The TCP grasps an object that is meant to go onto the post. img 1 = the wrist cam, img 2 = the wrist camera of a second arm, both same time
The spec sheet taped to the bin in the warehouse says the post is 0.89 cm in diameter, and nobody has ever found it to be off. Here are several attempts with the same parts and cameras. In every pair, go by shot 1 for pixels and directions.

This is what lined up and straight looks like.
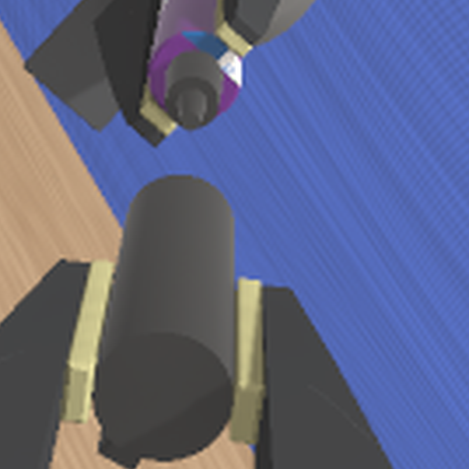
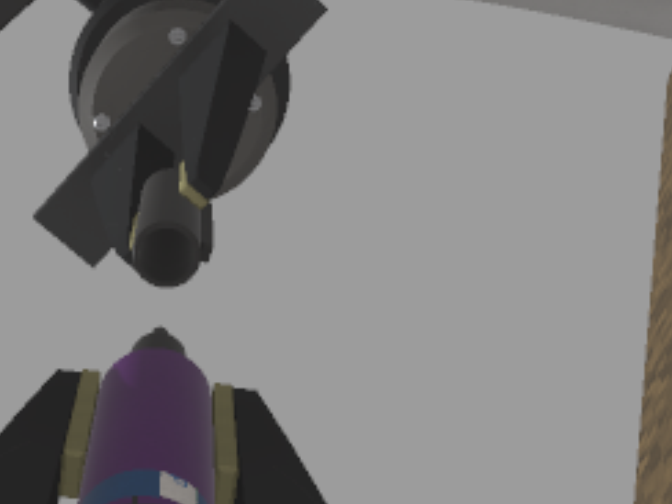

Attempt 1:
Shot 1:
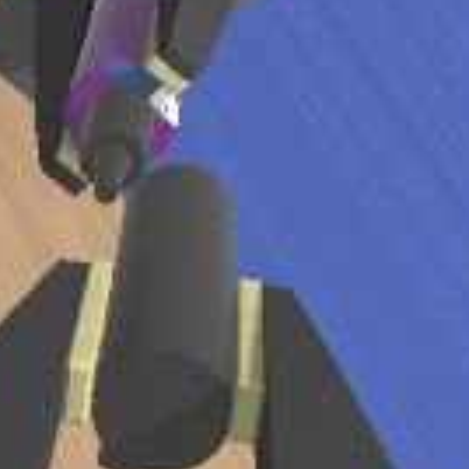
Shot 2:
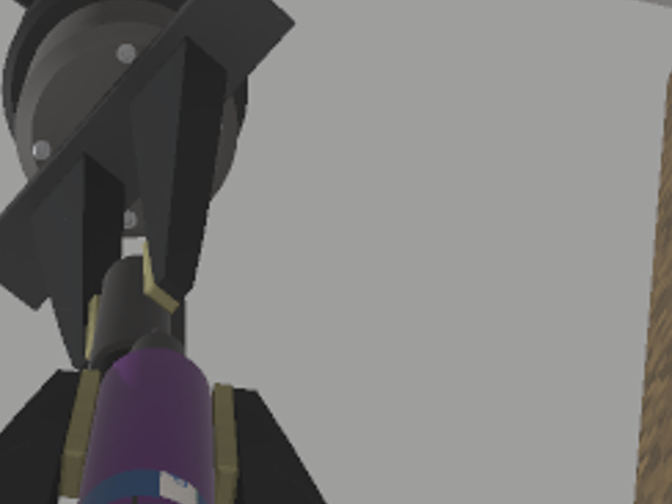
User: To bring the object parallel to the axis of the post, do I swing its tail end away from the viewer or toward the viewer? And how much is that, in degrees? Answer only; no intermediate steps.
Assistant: 1° away
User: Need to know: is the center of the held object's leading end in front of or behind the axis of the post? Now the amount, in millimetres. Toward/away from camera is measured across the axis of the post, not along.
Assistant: 1 mm behind
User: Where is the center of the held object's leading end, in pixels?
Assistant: [178, 213]

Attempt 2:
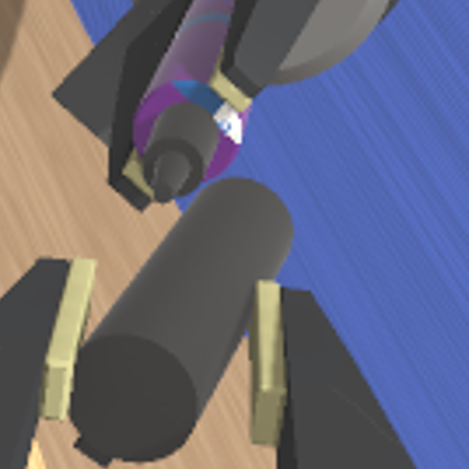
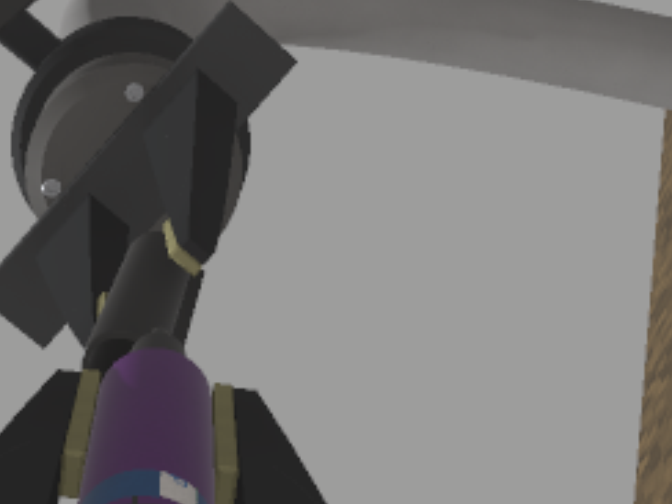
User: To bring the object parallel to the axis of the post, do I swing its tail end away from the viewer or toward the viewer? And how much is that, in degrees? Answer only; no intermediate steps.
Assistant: 3° toward
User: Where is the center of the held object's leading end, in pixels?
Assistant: [240, 228]
